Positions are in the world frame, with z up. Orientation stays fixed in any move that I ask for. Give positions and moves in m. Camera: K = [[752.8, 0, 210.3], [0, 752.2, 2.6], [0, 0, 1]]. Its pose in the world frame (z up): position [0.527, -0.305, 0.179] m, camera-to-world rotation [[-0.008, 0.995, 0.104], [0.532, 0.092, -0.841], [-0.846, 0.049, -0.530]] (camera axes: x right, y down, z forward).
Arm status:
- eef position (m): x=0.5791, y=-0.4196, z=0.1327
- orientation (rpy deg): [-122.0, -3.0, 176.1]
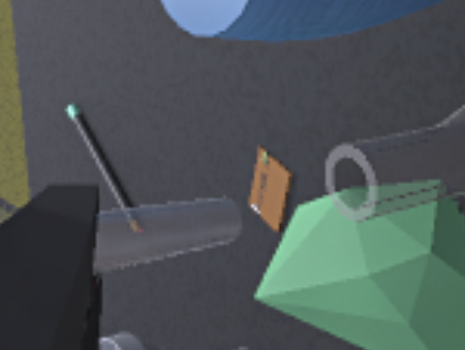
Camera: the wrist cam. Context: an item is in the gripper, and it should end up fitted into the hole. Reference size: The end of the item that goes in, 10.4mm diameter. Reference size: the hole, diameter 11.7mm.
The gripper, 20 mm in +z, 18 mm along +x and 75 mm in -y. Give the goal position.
x=0.5971, y=-0.4946, z=0.1527
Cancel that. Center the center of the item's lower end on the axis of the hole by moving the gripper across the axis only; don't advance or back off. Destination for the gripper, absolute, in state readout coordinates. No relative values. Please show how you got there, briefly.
Now at x=0.5791, y=-0.4196, z=0.1327
Move by x=0.0017, y=-0.0069, z=0.0000
x: 0.5791 + 0.0017 = 0.5808
y: -0.4196 - 0.0069 = -0.4265
z: 0.1327 + 0.0000 = 0.1327
Final answer: x=0.5808, y=-0.4265, z=0.1327
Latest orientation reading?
[-122.0, -3.0, 176.1]
